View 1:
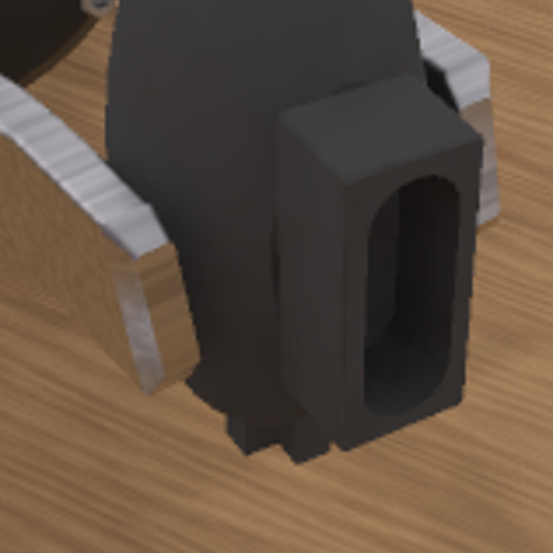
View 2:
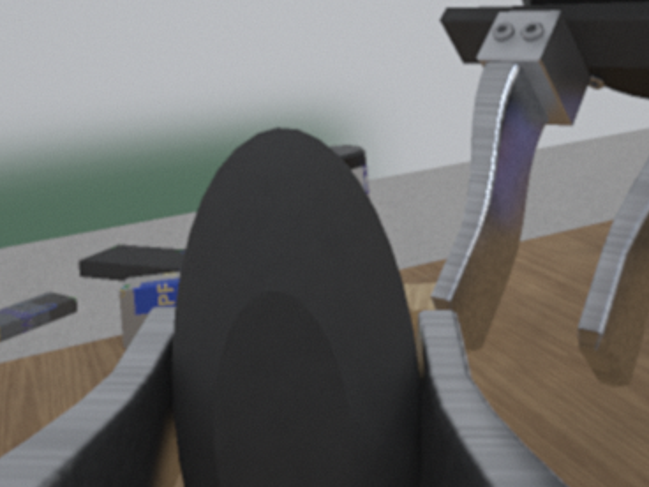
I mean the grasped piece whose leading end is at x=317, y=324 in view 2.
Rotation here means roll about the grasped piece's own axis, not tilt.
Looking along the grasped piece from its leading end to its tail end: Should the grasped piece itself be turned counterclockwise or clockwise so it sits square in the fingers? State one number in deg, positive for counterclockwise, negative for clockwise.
6

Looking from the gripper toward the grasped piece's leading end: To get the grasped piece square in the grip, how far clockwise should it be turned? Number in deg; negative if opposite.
6

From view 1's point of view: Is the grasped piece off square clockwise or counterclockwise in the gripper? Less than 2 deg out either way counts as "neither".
clockwise
